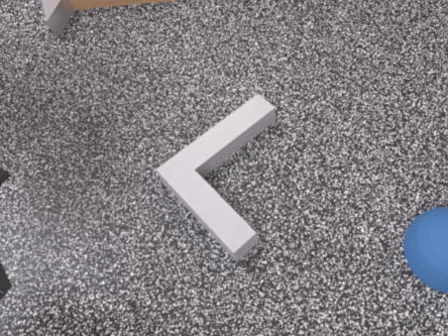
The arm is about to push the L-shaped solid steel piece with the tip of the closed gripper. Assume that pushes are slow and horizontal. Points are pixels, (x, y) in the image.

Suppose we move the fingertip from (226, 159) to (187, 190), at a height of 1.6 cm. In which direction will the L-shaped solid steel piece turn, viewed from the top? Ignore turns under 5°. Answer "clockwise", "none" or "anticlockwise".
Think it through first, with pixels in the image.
In the image, it goes mostly left.
The center of mass is at (217, 170).
The push's line passes through the center of mass.
Pushing left, through the center of mass, slides it with almost no turn.
Answer: none
